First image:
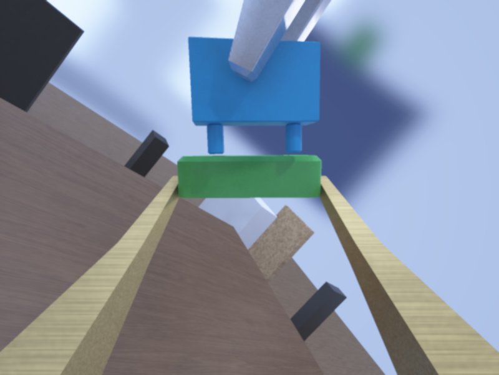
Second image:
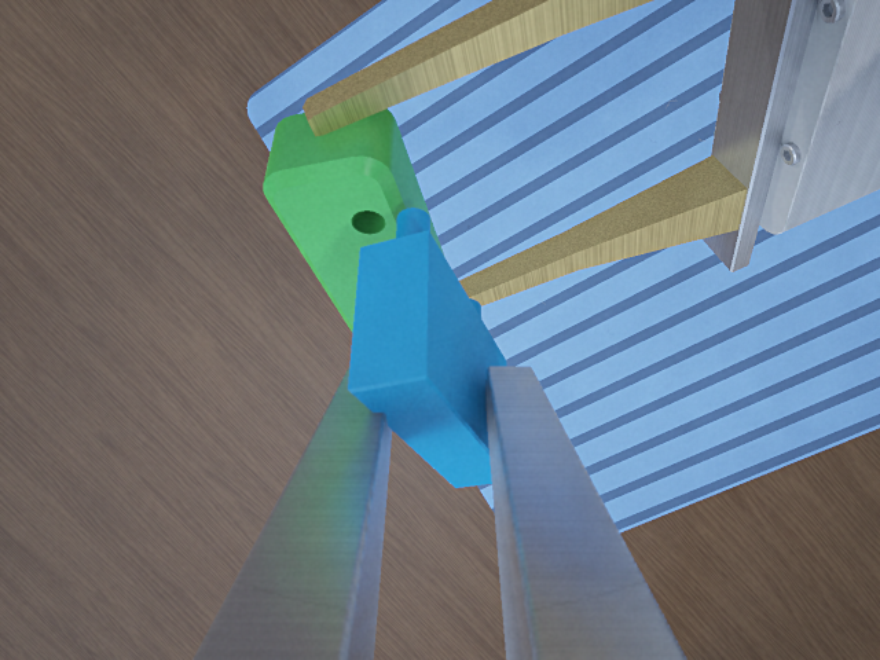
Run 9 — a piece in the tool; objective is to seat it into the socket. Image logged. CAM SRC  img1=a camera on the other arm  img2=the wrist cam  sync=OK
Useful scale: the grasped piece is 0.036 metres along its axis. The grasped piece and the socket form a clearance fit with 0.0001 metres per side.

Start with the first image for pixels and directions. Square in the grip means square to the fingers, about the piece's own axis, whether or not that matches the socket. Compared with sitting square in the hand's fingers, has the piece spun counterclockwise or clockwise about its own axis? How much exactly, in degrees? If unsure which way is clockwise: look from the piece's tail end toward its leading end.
21° counterclockwise

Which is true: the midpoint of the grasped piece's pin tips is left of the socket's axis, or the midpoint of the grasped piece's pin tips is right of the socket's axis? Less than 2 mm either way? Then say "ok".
ok

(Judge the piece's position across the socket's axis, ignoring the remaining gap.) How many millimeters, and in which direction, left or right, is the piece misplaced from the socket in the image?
1.2 mm, right

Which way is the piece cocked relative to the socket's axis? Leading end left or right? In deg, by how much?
1° right

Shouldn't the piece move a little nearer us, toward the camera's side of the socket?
No

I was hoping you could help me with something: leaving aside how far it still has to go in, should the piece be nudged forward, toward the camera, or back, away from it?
back

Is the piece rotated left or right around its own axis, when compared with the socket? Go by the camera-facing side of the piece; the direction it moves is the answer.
Right
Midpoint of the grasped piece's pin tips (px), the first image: [255, 153]
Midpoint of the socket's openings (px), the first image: [252, 155]
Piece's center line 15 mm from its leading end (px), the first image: [254, 110]
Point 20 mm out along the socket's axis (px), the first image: [252, 104]
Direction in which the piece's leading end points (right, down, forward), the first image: [0.02, 0.99, 0.14]
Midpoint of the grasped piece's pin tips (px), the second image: [442, 264]
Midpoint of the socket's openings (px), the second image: [391, 271]
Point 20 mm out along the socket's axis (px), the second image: [387, 360]
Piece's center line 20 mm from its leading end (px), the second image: [442, 356]
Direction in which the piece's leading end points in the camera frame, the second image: [0.00, -0.84, 0.54]
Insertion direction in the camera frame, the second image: [0.00, -0.83, 0.55]
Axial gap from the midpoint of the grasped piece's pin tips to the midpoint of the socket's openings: 0.10 cm
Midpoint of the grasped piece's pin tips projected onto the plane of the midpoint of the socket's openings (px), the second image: [442, 260]
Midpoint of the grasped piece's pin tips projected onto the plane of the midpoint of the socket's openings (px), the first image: [255, 156]
